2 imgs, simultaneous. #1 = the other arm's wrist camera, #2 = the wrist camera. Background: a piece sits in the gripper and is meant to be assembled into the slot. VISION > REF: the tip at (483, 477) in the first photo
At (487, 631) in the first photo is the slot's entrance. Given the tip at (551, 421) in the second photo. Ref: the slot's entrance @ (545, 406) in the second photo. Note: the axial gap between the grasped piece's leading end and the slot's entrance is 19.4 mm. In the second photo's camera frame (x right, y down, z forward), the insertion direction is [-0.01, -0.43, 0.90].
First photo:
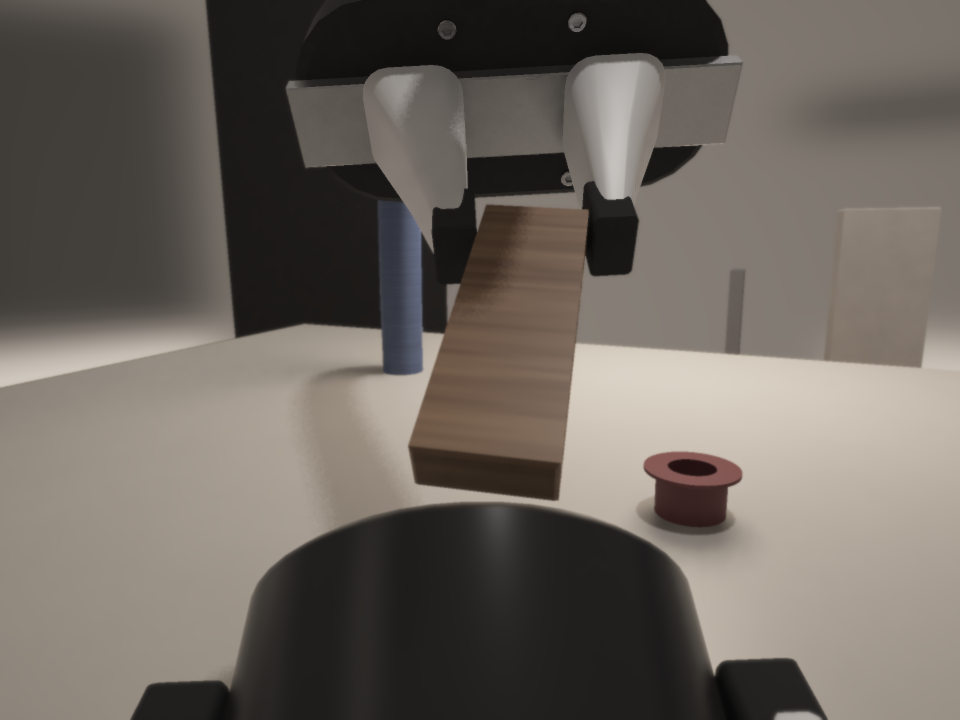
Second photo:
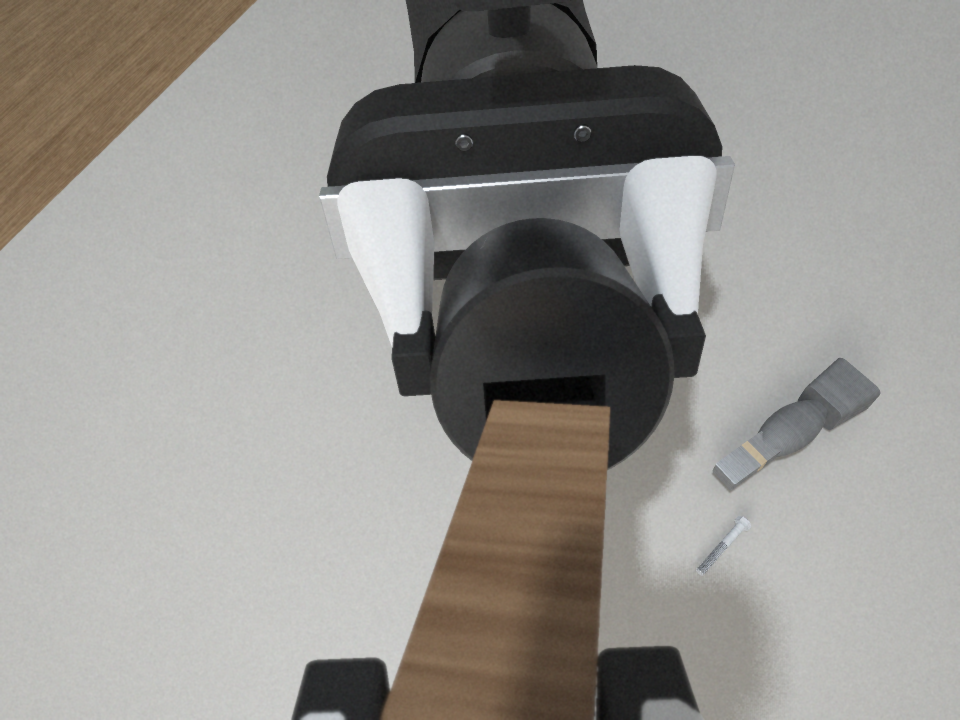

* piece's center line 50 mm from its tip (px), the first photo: (526, 274)
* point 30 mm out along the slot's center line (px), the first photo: (480, 451)
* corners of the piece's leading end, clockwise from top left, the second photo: (498, 401), (606, 408), (604, 441), (499, 434)
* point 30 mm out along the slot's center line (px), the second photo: (560, 486)
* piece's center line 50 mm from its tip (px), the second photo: (511, 626)
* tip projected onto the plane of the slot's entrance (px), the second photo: (542, 376)
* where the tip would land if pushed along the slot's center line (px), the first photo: (489, 605)
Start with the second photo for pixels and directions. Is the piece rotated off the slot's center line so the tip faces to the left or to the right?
right
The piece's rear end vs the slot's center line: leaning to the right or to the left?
left
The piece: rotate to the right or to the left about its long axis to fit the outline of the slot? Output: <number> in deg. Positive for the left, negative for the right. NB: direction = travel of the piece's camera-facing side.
1.4
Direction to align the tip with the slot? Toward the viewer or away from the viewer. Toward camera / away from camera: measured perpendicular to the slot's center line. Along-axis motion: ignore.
away
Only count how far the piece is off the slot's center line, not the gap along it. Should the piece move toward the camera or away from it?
away
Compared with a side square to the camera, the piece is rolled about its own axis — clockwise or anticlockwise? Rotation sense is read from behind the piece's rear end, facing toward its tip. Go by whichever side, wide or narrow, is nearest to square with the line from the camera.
anticlockwise
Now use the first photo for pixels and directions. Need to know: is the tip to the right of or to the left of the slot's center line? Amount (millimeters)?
right, 0.4 mm
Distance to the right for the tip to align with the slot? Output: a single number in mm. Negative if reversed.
-0.4
